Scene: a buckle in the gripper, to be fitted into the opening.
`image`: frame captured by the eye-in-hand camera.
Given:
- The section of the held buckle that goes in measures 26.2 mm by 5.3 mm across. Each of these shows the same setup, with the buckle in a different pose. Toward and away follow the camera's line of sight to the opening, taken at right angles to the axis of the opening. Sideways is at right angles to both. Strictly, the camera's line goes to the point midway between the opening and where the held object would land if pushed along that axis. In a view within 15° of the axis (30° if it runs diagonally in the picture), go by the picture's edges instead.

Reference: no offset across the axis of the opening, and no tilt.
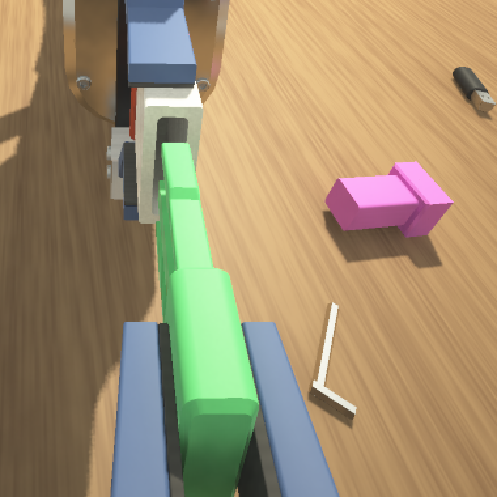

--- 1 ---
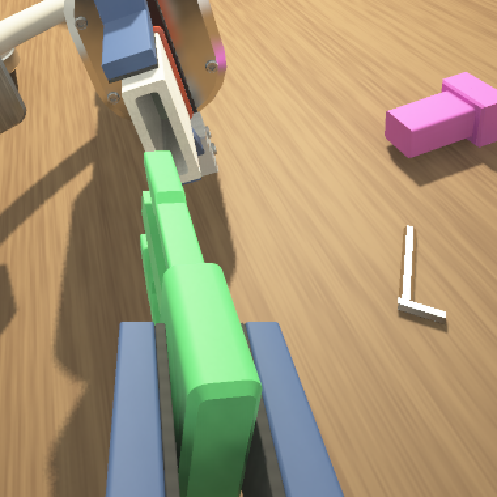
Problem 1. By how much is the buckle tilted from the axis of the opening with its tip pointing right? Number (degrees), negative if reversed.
-6.2
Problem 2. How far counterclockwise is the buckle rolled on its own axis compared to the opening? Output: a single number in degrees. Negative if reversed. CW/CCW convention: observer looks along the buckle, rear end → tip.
-21.8
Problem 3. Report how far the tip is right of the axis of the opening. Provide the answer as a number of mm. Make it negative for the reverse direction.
-3.2
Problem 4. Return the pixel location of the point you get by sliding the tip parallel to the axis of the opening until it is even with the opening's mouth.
(149, 122)
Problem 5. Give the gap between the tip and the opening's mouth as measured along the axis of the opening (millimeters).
28.2 mm

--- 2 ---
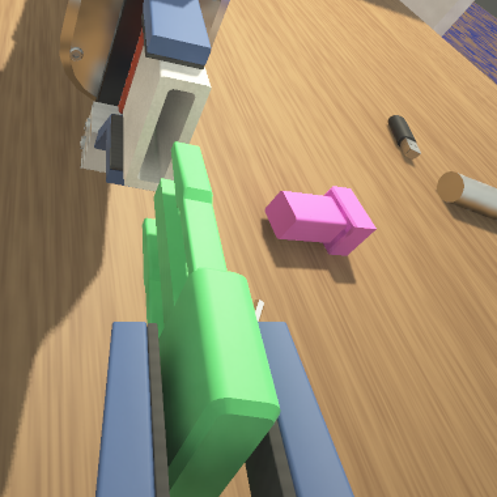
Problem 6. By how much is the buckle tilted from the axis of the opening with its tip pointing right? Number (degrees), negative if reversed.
+0.1
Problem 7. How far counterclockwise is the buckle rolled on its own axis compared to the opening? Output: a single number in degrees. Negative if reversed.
0.0
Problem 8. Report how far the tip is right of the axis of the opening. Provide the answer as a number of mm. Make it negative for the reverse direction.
-0.4
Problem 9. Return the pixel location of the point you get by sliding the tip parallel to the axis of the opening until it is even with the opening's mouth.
(163, 139)
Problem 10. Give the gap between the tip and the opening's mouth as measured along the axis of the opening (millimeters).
15.4 mm

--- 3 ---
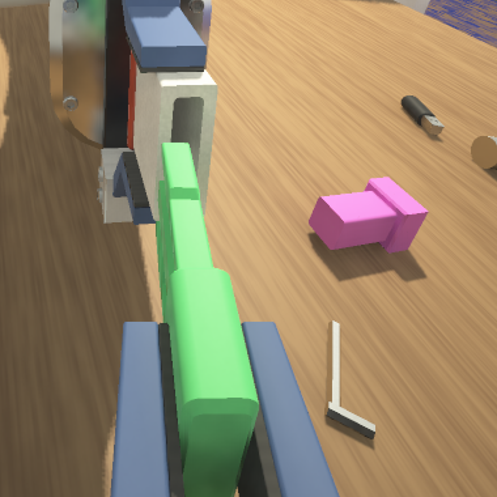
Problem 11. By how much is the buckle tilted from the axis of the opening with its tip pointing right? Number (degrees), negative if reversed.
+9.4
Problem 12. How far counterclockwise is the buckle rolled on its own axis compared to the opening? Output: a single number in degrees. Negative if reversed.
+1.0
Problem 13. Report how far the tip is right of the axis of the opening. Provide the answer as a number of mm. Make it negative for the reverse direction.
-5.1
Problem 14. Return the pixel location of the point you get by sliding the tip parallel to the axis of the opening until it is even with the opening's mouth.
(166, 174)
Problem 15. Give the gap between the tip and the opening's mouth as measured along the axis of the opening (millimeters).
5.0 mm
